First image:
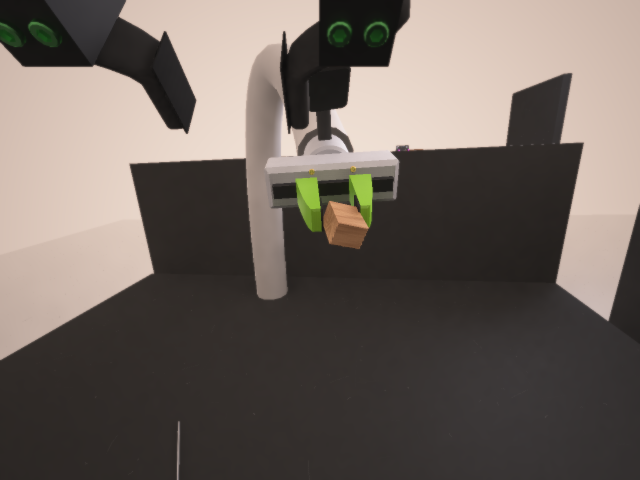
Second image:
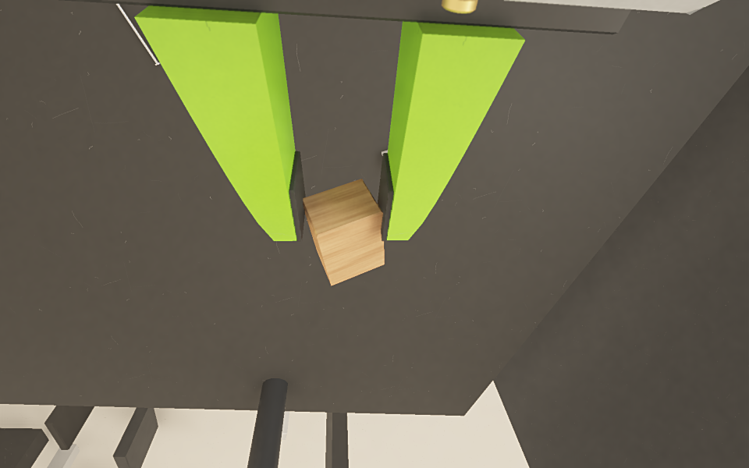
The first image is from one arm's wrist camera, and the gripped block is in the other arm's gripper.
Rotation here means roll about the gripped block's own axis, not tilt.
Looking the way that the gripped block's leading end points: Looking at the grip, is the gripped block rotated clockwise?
No

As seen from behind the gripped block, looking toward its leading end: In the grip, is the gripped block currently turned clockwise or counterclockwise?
Counterclockwise
